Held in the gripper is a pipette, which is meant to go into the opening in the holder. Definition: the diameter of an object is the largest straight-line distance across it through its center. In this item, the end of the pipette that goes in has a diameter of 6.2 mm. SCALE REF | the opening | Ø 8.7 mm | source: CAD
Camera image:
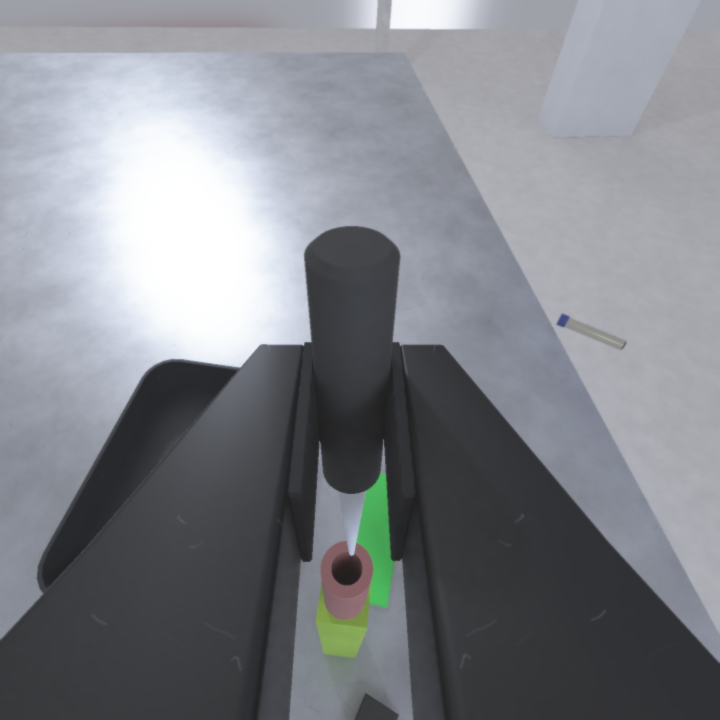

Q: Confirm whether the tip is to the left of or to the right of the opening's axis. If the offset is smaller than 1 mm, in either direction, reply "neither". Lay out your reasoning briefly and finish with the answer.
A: Tip at [351, 552], opening at [346, 568]
Gap along the axis ≈ 23.3 mm
Pushed straight in, it lands at [349, 575]
Its miss has a component of 2.5 px to the right
Scale that way ≈ 3.62 px/mm
Offset = 2.5 / 3.62 = 0.7 mm
So: neither

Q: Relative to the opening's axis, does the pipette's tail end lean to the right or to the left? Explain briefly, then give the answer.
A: Tip at [351, 552]
50 mm back along its center line: [351, 424]
If it were straight, that would be at [360, 459]
The difference has a component of 9.2 px to the left
At about 6.73 px/mm, that's 9.2 / 6.73 = 1.4 mm
Its tail end leans asin(1.4 / 50) = 2° that way, so its tip points to the right
So: Left

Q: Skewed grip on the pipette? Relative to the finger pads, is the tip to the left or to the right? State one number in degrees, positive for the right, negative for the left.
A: 0

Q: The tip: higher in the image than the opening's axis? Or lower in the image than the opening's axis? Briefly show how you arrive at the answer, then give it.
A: Tip at [351, 552], opening at [346, 568]
Gap along the axis ≈ 23.3 mm
Pushed straight in, it lands at [349, 575]
Its miss has a component of 7.0 px toward the bottom of the picture
Scale that way ≈ 3.92 px/mm
Offset = 7.0 / 3.92 = 1.8 mm
So: Lower

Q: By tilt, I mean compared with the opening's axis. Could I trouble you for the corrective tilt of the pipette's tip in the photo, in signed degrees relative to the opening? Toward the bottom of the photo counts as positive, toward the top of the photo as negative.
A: -7°

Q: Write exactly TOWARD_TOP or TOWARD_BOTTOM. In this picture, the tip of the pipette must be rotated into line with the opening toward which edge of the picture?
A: TOWARD_TOP

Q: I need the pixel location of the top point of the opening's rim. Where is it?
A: [347, 551]

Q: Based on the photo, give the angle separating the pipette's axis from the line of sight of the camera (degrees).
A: 21

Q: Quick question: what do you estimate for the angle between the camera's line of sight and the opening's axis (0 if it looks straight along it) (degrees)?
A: 13

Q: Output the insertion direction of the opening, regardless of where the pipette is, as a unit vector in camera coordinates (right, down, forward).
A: [-0.04, 0.61, 0.79]

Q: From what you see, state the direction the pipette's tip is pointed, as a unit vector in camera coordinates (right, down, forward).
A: [-0.01, 0.70, 0.71]

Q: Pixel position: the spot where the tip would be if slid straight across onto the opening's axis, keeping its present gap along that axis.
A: [348, 544]
